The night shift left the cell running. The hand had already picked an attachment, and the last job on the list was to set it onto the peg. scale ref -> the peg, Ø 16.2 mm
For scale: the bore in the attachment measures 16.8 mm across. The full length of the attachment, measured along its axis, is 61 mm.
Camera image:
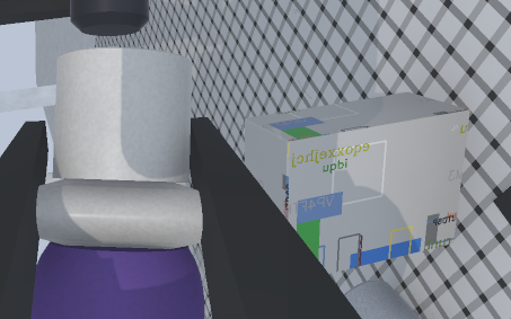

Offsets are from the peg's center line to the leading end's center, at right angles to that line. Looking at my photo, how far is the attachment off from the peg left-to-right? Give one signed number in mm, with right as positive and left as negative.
+3 mm
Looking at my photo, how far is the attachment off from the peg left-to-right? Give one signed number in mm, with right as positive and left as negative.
+3 mm
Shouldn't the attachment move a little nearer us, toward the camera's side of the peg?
No
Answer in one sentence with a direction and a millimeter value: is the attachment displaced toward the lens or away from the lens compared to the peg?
It is displaced 3 mm toward the lens.
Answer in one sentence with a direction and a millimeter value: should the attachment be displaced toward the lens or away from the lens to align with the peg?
It should be displaced 3 mm away from the lens.
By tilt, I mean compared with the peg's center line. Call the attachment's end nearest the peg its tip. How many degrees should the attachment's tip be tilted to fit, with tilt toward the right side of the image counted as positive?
-3.2°
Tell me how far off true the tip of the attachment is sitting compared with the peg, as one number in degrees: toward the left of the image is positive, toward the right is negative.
-3.2°
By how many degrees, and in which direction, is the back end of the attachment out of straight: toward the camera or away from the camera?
2.9°, toward the camera
